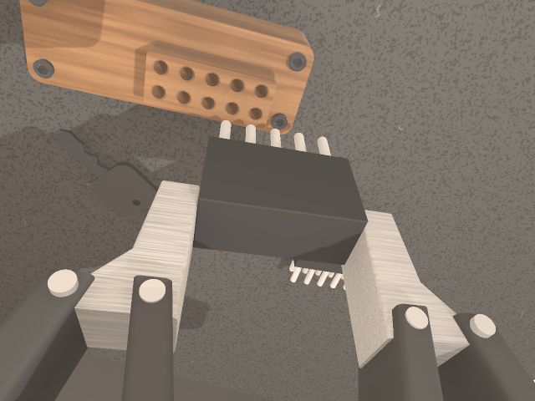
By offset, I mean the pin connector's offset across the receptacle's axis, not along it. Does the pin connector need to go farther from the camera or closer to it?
Closer to the camera, by 13.6 mm.

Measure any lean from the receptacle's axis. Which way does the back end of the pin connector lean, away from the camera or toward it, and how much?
Away from the camera, 4 degrees.

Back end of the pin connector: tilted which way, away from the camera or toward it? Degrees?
Away from the camera, 4°

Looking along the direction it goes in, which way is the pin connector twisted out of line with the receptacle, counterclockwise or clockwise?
It's twisted 3° counterclockwise out of line.

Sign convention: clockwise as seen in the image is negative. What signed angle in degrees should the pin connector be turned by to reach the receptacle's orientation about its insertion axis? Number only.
-3

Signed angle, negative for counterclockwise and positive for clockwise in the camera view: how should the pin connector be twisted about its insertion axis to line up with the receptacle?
3°

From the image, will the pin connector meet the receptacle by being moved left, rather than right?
Yes

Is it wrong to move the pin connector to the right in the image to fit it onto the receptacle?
Yes
